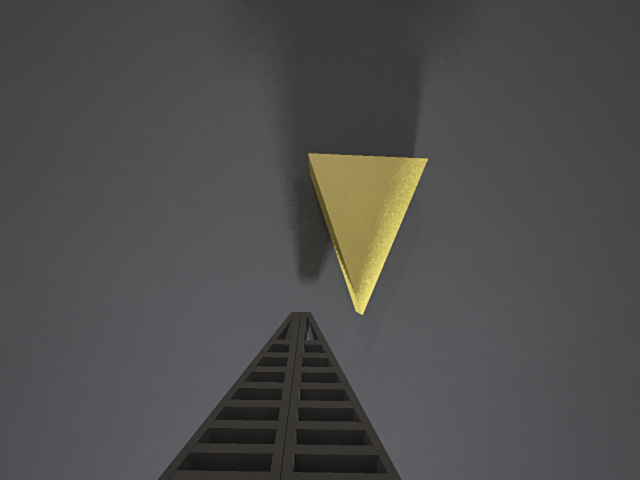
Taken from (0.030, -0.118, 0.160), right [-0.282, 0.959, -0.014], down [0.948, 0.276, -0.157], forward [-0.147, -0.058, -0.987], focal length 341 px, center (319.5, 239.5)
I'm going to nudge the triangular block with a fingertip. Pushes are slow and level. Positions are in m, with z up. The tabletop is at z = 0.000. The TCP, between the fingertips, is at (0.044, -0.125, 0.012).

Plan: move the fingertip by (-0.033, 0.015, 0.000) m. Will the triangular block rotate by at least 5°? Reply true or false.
true
